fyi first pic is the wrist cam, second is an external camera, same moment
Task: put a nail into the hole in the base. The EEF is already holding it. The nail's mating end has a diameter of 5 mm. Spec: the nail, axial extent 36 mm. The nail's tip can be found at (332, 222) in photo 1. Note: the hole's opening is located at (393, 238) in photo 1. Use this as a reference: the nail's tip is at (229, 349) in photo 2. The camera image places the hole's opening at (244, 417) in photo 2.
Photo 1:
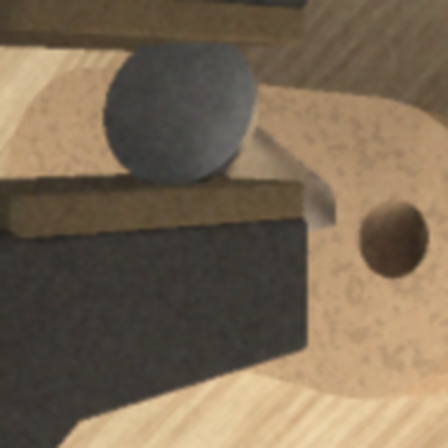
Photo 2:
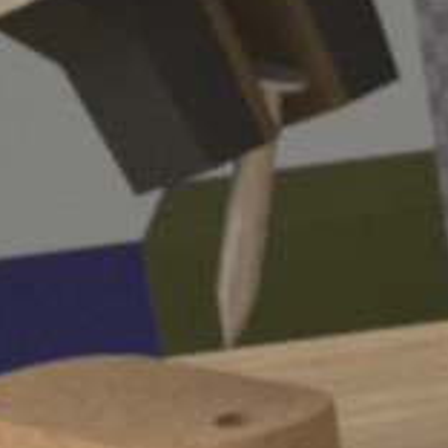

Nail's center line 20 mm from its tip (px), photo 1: (258, 166)
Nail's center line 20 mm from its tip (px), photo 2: (249, 195)
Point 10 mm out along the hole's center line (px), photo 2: (230, 341)
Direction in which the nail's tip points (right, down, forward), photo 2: [-0.19, 0.91, 0.36]
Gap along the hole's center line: 9 mm
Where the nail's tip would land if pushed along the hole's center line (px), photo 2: (240, 415)
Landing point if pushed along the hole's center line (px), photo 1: (379, 229)

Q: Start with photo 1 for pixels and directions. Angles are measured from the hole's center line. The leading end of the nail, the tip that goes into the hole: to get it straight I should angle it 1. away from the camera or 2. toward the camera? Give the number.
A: 2

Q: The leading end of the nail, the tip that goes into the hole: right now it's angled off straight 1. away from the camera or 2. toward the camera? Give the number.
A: 1

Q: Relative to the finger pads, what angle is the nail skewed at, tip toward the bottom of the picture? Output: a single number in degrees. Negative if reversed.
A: +17

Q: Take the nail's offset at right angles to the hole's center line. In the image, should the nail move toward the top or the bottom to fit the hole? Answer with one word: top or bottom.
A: bottom

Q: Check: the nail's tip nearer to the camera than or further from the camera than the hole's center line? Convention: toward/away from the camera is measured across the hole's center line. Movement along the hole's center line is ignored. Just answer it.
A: Further

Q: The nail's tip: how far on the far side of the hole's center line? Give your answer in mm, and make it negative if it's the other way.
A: +2

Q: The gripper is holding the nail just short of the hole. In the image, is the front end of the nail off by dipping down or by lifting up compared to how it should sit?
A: down

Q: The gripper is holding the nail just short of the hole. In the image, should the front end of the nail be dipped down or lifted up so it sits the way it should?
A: up
